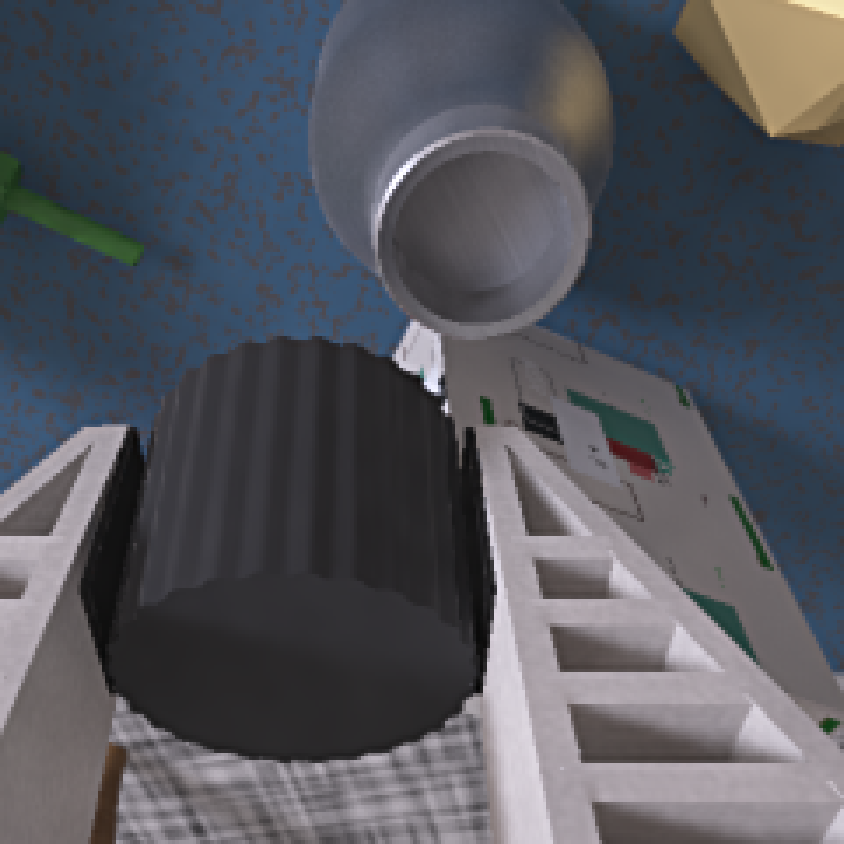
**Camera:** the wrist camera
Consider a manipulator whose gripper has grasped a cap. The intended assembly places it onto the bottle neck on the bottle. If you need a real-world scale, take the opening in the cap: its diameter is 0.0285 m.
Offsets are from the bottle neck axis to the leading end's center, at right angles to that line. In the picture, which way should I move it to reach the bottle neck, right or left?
right
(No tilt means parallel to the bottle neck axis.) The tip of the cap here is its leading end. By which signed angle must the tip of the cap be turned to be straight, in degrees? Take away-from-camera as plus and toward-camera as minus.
+12°
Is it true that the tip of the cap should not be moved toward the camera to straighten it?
Yes
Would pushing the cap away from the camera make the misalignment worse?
Yes
